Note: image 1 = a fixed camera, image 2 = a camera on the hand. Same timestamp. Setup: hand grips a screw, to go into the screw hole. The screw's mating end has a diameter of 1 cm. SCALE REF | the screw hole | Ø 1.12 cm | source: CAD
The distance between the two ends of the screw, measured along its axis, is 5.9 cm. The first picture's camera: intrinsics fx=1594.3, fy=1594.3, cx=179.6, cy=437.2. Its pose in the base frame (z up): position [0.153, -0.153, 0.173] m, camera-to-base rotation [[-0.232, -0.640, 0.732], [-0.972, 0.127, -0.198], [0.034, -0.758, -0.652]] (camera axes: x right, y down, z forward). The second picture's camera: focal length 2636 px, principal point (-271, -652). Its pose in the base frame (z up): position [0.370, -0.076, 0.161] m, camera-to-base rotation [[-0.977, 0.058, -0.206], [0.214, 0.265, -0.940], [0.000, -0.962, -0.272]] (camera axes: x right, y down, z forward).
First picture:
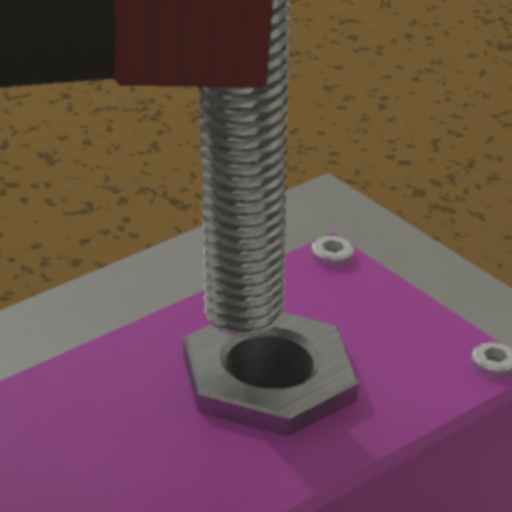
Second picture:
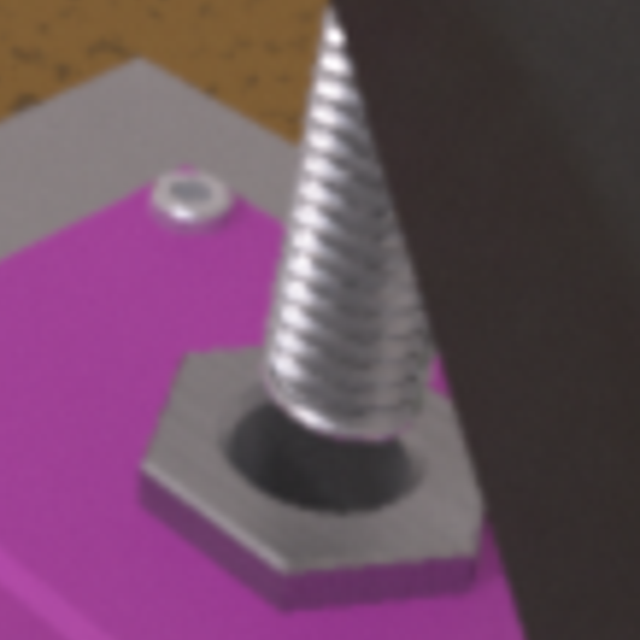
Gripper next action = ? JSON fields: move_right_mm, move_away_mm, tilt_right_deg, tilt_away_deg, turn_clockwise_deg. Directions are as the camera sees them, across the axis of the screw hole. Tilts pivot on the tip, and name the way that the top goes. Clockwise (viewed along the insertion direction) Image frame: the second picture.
{"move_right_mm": -0.9, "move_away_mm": 3.6, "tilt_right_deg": -5, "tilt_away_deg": 3, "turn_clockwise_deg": 0}

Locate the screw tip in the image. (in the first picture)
(244, 311)

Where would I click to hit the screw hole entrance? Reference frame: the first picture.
(270, 357)

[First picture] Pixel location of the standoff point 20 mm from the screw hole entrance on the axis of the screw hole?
(282, 223)

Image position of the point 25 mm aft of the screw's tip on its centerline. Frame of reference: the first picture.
(243, 142)

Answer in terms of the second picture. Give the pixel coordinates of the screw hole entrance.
(320, 443)

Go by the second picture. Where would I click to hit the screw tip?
(340, 386)

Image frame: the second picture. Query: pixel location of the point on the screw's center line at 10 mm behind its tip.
(367, 250)

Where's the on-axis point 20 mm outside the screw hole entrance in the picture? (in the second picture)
(340, 163)

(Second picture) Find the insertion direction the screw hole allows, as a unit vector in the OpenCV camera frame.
[0.00, 0.96, 0.27]

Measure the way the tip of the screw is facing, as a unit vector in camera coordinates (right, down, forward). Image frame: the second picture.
[-0.08, 0.94, 0.34]

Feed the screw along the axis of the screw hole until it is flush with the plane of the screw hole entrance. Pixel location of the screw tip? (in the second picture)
(333, 483)

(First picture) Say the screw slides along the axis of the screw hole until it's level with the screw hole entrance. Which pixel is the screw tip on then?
(241, 356)
